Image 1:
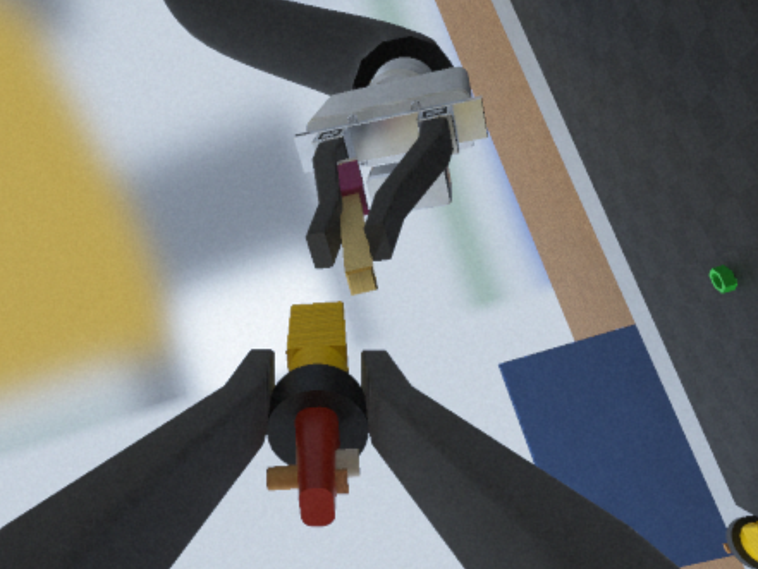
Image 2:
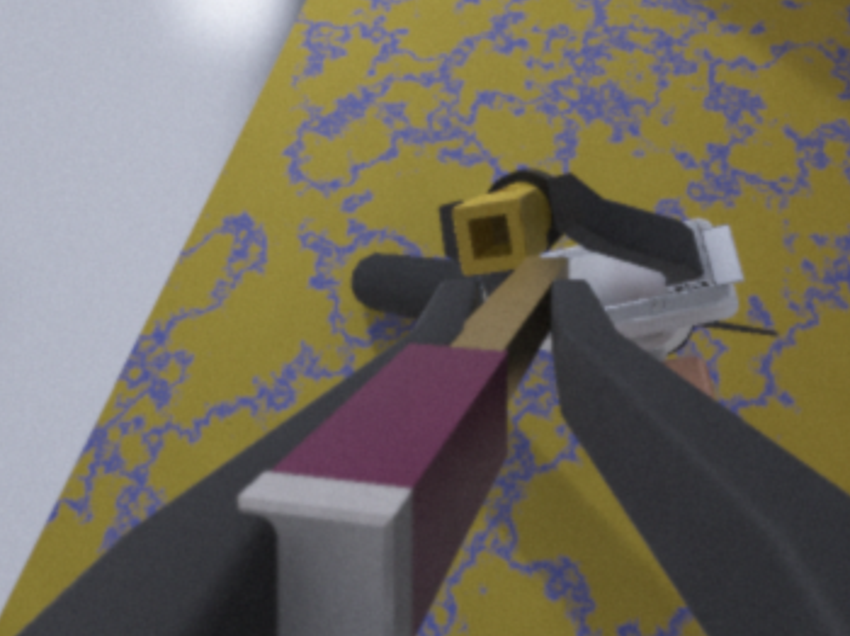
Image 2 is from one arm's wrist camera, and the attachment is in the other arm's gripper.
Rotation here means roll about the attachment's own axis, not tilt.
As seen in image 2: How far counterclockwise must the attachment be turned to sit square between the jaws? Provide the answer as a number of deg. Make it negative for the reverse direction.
5

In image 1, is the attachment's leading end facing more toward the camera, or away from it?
away

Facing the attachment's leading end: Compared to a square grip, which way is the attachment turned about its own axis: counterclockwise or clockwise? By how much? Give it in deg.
5° clockwise
